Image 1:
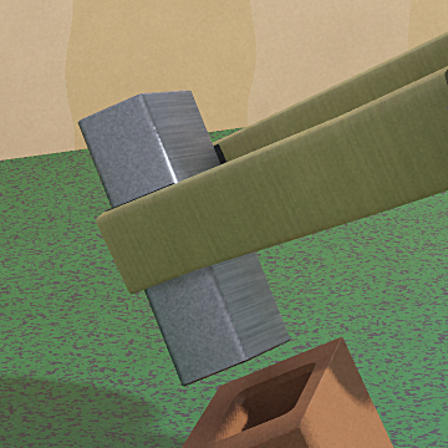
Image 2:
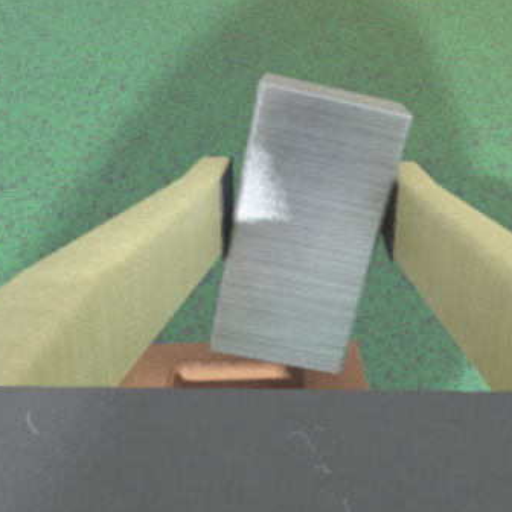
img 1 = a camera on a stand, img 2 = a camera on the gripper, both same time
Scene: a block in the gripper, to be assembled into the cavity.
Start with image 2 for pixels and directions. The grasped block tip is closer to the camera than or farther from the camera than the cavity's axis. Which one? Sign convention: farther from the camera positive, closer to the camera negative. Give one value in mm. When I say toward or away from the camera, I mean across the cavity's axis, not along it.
5.5
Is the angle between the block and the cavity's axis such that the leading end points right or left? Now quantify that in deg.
Left, 11.2°
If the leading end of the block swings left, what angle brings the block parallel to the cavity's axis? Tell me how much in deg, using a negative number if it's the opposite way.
-11.2
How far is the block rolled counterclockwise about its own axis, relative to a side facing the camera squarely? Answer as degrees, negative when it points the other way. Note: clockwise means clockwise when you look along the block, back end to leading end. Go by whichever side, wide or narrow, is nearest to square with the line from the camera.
4.4
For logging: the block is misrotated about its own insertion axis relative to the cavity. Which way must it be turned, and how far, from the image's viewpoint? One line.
counterclockwise 3.9 degrees
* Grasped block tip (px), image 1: (238, 363)
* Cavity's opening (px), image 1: (264, 401)
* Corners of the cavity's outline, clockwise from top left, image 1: (242, 391), (311, 364), (287, 411), (213, 440)
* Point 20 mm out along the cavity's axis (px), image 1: (234, 338)
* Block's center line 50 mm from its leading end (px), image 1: (174, 203)
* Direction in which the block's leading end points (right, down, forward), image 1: [0.38, 0.93, -0.05]
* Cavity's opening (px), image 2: (239, 383)
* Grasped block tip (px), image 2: (276, 343)
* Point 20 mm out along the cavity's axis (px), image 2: (238, 328)
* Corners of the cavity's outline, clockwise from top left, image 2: (176, 363), (305, 360), (309, 406), (164, 411)
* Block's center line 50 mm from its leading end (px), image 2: (311, 197)
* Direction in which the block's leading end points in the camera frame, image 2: [-0.23, 0.93, 0.30]
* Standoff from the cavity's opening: 10.5 mm
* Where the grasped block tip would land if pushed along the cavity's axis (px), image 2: (276, 371)
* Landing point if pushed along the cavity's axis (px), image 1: (253, 395)
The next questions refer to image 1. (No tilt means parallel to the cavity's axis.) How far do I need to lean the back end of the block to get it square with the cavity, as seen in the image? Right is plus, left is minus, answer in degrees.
-3.4°
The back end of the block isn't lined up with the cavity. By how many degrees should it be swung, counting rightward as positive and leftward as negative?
-3.4°
